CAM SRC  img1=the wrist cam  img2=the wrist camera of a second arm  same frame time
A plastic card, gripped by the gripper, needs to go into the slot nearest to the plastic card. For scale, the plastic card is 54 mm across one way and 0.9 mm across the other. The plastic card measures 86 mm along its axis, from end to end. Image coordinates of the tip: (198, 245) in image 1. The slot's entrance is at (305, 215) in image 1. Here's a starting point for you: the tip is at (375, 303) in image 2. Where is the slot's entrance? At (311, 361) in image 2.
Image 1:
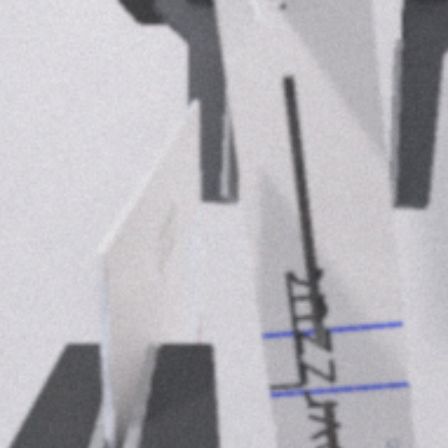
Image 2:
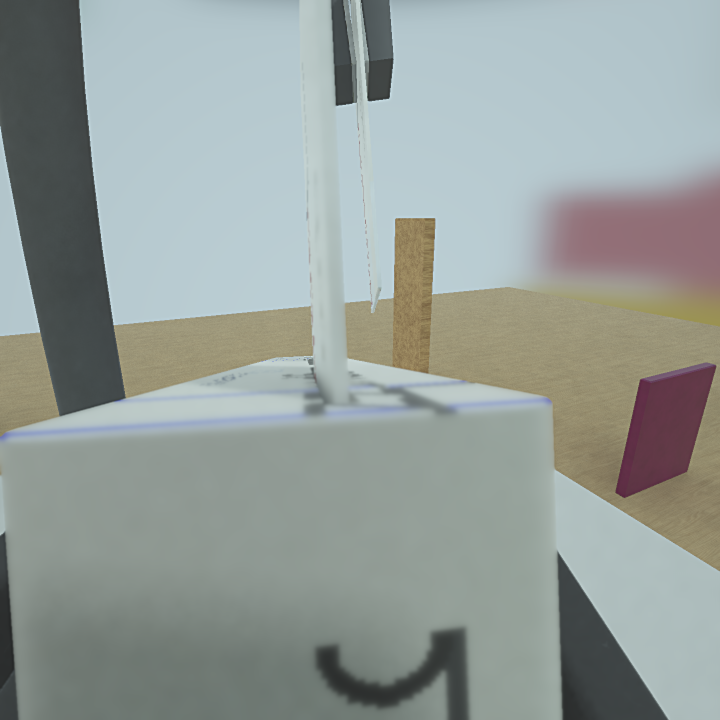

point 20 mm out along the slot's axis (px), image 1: (301, 244)
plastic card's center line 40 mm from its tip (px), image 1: (170, 328)
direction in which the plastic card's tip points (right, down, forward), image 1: [0.08, -0.31, 0.95]
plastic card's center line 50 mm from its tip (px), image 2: (362, 129)
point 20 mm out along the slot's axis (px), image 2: (308, 291)
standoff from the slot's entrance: 15.8 mm
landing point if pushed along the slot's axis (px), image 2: (378, 358)
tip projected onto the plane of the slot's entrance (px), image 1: (209, 222)
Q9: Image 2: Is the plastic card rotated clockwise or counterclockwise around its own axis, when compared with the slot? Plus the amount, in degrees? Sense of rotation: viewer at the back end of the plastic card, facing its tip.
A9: clockwise, 7.6°
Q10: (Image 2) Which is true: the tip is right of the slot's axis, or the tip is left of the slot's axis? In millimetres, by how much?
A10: right, 19.0 mm
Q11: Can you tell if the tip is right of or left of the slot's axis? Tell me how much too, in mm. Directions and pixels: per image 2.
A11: right, 19.0 mm
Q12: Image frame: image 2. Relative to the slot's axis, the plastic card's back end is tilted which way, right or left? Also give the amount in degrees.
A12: left, 1.9°
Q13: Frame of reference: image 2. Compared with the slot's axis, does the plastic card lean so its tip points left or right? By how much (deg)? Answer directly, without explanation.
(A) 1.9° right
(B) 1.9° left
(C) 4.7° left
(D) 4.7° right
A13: A
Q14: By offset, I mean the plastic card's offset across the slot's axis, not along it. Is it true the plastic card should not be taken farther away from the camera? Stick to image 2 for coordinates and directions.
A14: Yes
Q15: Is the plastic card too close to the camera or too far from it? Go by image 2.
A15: Too far
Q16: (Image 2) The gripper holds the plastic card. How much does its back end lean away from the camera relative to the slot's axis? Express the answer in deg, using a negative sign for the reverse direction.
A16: 1.3
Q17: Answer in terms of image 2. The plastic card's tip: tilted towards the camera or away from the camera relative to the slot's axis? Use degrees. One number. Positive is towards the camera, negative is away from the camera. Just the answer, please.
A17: 1.3
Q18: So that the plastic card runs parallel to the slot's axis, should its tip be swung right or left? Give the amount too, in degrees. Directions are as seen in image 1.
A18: right, 2.2°
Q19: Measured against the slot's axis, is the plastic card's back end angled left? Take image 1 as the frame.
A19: no
